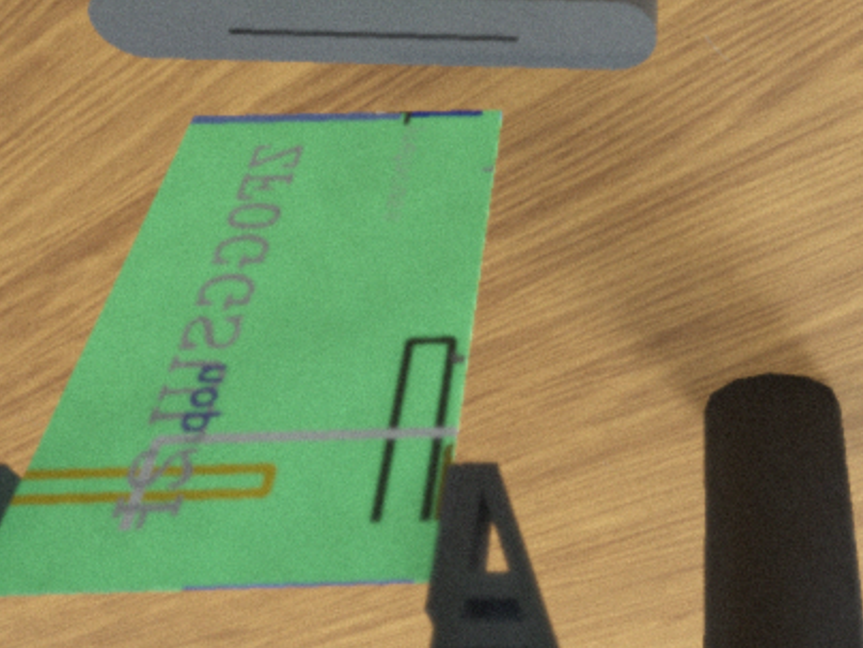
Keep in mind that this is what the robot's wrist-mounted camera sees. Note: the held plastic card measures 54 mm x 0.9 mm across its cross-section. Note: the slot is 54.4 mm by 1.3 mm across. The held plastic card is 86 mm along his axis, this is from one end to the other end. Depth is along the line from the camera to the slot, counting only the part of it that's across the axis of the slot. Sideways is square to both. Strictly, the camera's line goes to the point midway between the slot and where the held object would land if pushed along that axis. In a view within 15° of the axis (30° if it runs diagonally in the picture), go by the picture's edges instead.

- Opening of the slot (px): [374, 35]
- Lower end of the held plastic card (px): [348, 114]
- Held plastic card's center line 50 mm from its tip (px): [279, 341]
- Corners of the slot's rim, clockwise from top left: [233, 28], [512, 36], [513, 41], [235, 34]
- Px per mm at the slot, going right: 5.6
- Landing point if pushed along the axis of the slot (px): [371, 39]

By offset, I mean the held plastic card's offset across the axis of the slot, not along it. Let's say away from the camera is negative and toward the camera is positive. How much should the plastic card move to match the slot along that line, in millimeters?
+1 mm

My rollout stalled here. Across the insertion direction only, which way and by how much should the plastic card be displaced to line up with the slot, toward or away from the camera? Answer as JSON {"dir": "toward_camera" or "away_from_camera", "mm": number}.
{"dir": "toward_camera", "mm": 1}

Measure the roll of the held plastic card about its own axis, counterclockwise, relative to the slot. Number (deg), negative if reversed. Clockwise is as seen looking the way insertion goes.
+2

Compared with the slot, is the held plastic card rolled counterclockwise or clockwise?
Counterclockwise

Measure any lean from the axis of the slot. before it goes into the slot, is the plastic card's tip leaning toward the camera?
no
